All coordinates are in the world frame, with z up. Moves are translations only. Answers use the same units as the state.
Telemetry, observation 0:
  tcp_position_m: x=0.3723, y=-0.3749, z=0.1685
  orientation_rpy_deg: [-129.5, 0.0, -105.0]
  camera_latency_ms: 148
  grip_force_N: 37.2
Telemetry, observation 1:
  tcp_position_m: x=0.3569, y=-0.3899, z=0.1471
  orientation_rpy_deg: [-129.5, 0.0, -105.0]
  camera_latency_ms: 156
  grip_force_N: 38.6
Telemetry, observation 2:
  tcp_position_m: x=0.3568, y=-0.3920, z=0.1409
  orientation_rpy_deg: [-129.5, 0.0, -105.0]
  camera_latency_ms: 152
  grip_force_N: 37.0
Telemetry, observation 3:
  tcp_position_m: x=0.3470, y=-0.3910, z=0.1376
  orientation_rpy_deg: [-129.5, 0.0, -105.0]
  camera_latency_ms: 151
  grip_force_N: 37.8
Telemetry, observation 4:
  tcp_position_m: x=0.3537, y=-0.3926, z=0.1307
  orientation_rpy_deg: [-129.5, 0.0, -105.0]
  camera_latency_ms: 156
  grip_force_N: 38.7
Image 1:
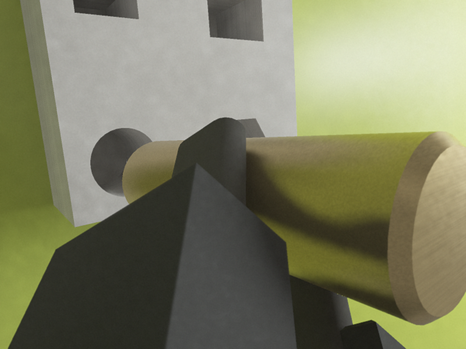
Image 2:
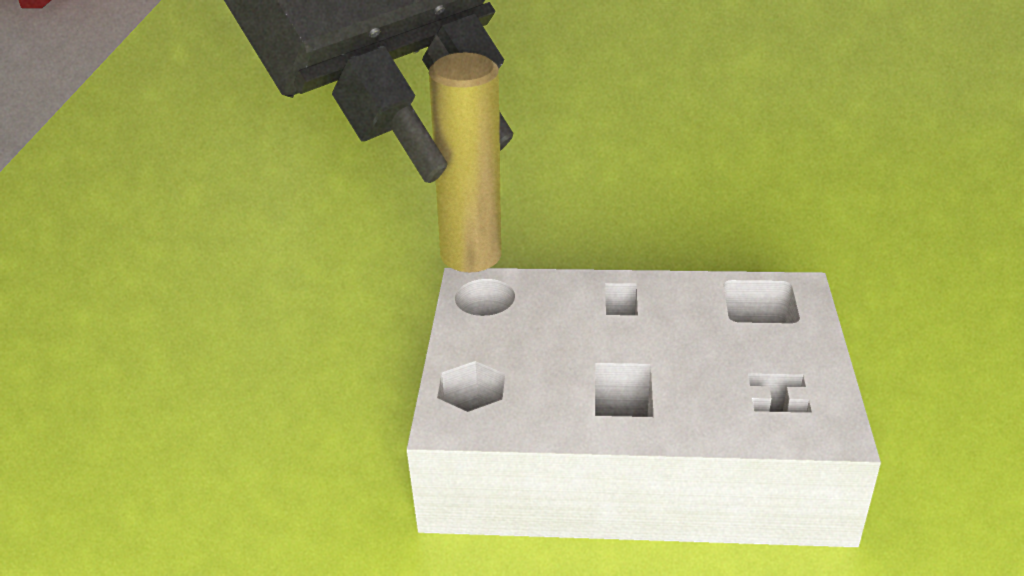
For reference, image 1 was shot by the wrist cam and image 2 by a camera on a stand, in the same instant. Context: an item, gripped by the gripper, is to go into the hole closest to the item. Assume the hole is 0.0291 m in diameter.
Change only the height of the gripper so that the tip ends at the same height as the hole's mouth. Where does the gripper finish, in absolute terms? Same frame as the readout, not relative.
x=0.3537, y=-0.3926, z=0.1050

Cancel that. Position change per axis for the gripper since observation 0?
x=-0.0186, y=-0.0177, z=-0.0378

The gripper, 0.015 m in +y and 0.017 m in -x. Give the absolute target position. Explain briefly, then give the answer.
Now at x=0.3537, y=-0.3926, z=0.1307
Move by x=-0.0170, y=0.0150, z=0.0000
x: 0.3537 - 0.0170 = 0.3367
y: -0.3926 + 0.0150 = -0.3776
z: 0.1307 + 0.0000 = 0.1307
Answer: x=0.3367, y=-0.3776, z=0.1307
